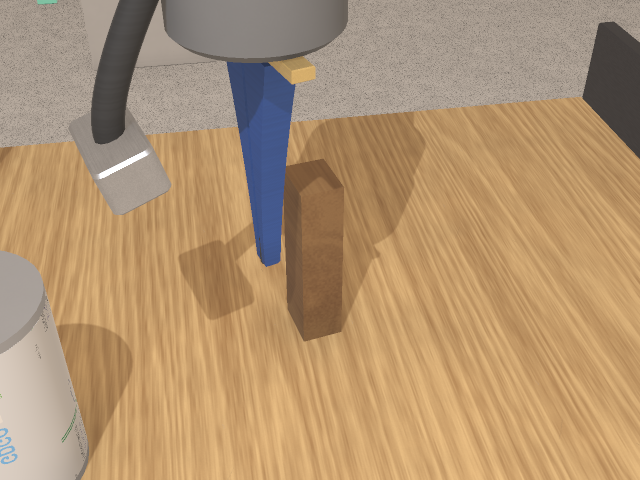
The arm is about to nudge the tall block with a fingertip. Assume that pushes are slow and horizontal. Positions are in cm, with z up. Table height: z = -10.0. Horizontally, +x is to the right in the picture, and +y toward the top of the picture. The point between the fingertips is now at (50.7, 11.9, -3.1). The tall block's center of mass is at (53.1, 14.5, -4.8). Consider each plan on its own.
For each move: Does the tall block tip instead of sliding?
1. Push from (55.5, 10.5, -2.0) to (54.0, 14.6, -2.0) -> Yes.
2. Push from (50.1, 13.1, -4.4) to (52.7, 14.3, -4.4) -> Yes.
